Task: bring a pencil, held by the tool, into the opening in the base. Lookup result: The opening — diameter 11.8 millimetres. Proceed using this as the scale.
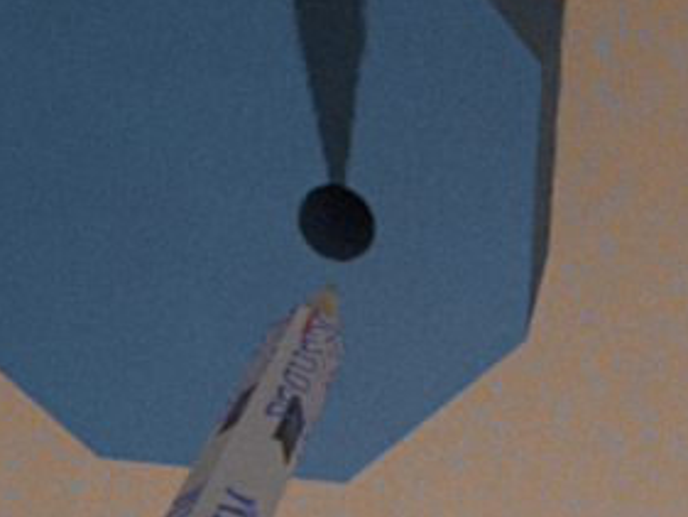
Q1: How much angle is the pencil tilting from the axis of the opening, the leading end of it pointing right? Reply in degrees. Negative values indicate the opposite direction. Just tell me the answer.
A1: -2

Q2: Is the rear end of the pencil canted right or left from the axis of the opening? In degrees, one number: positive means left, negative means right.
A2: -2

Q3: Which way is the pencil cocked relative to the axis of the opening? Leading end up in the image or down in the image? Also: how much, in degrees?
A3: 1° up

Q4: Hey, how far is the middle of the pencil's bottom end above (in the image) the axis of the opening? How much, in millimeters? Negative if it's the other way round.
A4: -7.1

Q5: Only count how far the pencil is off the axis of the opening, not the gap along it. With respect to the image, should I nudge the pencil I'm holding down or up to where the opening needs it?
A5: up
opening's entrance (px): (336, 223)
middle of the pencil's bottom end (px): (332, 286)
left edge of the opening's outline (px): (297, 223)
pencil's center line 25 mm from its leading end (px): (299, 356)
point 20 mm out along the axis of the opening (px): (305, 269)
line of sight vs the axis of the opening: 22°
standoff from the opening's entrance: 7.4 mm
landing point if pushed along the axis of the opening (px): (343, 269)
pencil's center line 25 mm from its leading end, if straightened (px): (292, 352)
